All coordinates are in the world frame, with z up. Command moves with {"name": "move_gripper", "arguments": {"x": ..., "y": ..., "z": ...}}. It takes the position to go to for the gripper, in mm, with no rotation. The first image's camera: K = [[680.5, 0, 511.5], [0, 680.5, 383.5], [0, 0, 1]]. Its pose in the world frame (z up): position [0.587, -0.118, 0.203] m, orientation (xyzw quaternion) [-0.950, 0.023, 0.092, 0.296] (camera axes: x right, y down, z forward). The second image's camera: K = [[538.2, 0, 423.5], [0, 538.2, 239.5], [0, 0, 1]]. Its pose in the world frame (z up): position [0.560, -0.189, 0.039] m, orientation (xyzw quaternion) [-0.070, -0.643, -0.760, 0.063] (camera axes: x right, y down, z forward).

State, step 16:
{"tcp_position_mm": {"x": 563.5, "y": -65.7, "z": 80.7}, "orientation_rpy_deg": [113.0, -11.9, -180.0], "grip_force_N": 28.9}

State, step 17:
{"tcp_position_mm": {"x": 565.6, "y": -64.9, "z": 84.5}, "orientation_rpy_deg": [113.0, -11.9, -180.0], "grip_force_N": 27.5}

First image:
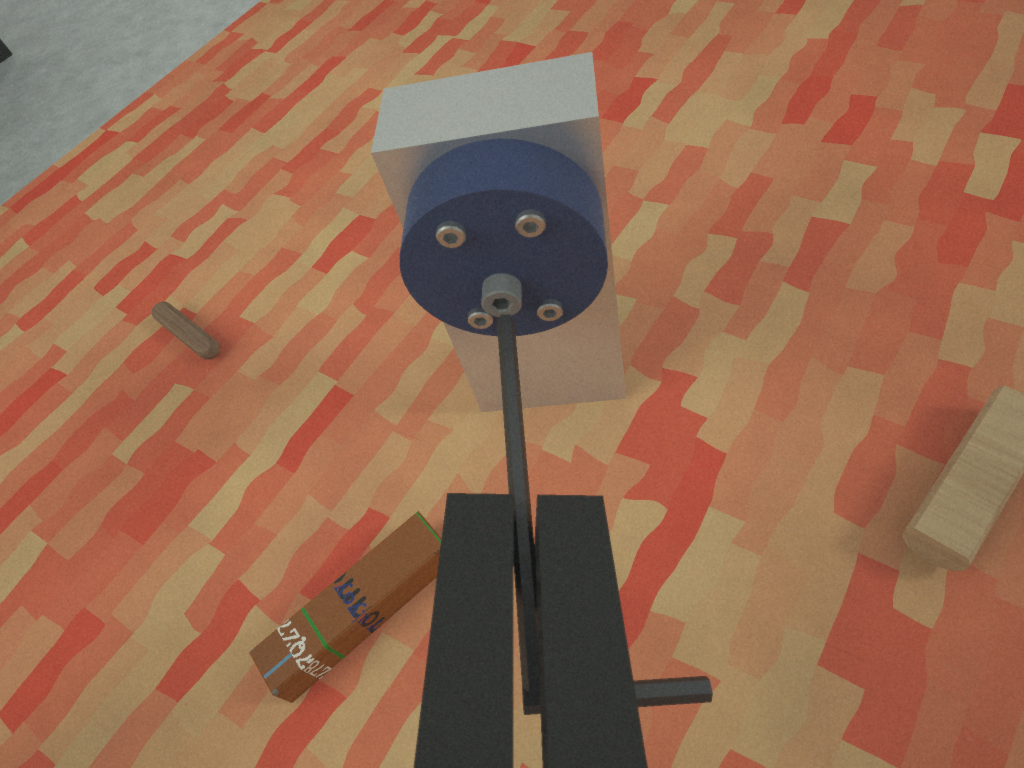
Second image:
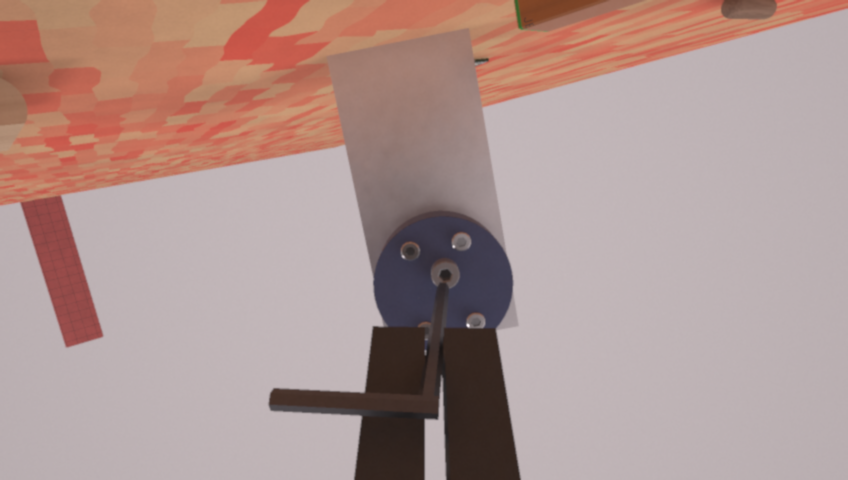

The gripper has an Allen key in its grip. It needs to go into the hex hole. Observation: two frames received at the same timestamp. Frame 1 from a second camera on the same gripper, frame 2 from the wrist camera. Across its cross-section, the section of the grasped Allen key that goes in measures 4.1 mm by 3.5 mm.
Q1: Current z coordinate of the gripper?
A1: 84.5 mm
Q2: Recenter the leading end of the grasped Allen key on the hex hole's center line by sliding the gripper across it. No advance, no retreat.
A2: {"name": "move_gripper", "arguments": {"x": 564.1, "y": -64.9, "z": 82.2}}
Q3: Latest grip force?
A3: 27.5 N
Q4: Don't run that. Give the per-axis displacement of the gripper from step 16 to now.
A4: {"x": 2.1, "y": 0.8, "z": 3.8}
